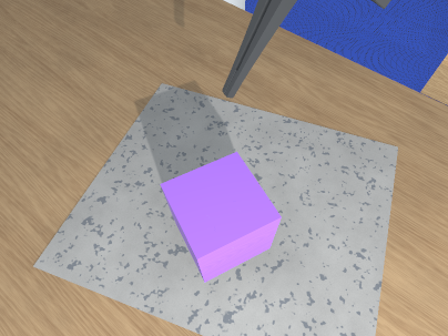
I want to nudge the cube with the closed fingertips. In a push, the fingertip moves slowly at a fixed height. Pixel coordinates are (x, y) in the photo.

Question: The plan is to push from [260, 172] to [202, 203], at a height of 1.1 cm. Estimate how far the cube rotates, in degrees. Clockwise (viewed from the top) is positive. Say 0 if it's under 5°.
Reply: -34
